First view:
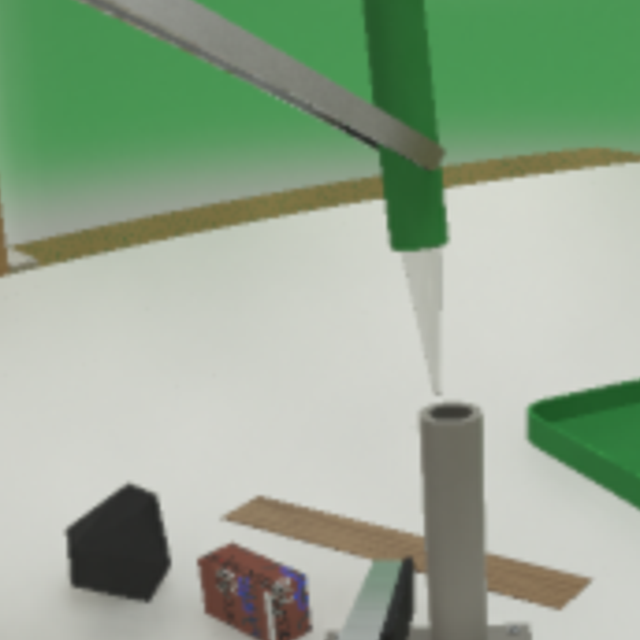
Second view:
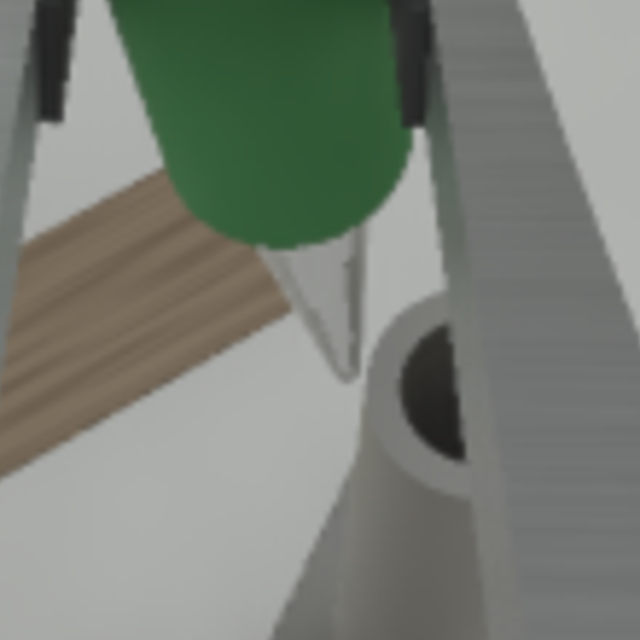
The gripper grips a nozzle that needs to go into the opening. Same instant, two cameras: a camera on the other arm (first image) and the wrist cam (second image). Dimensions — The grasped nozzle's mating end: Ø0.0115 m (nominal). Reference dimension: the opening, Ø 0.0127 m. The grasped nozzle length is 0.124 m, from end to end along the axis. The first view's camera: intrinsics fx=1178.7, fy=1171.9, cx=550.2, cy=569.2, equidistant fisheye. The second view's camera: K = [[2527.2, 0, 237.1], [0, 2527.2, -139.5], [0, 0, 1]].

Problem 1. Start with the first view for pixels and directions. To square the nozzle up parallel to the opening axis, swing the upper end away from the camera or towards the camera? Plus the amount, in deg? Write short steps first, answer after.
If it were straight, the nozzle would be seen about 70° from end-on
It's seen about 76° from end-on
Its upper end leans 76 - 70 = 6° away from the camera, so its leading end points towards the camera
Answer: 6° towards
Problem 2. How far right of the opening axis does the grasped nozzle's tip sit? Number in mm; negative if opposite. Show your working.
Leading end at (437, 395), opening at (450, 412)
Gap along the axis ≈ 1.8 mm
Pushed straight in, it lands at (437, 400)
Its miss has a component of 12.4 px left
Scale that way ≈ 3.47 px/mm
Offset = 12.4 / 3.47 = 3.6 mm
Answer: -3.6
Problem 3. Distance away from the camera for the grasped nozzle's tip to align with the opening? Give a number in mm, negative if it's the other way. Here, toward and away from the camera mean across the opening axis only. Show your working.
The first view: leading end at (437, 395), opening at (450, 412)
The second view: leading end at (346, 369), opening at (476, 390)
Let g be the gap along the axis, d the offset away from the first view's camera, and s the offset to the right in the first view
s ≈ -3.6 mm
In the first view it looks 5.3 mm out along the axis: 0.94 g + 0.35 d = 5.3
In the second view it looks -10.6 mm across the axis (right is positive): -0.98 d + 0.18 s = -10.6
Solving: g = 1.9 mm, d = 10.2 mm
Answer: -10.2
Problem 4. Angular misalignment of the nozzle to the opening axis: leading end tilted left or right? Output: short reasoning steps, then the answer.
Leading end at (437, 395)
50 mm back along its center line: (417, 226)
If it were straight, that would be at (432, 228)
The difference has a component of 15.1 px left
At about 3.58 px/mm, that's 15.1 / 3.58 = 4.2 mm
Its upper end leans asin(4.2 / 50) = 5° that way, so its leading end points right
Answer: right
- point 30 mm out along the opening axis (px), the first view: (447, 311)
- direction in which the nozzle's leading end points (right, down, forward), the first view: [0.09, 0.92, 0.38]
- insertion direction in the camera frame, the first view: [0.00, 0.88, 0.48]
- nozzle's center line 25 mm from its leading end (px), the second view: (316, 248)
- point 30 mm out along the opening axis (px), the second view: (512, 233)
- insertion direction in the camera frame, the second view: [-0.01, 0.55, 0.83]
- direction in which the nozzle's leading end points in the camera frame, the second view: [0.13, 0.52, 0.84]
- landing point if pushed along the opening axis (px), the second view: (345, 378)
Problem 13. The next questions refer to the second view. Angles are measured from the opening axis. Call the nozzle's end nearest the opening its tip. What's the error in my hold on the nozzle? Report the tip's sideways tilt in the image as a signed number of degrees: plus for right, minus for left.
7°
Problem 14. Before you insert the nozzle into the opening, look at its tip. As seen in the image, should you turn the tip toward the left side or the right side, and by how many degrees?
The left side, 7 degrees
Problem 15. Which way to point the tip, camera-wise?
Toward the camera.
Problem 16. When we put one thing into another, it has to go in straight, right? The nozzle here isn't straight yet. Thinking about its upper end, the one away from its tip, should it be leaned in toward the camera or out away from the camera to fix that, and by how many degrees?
Out away from the camera, 3 degrees.
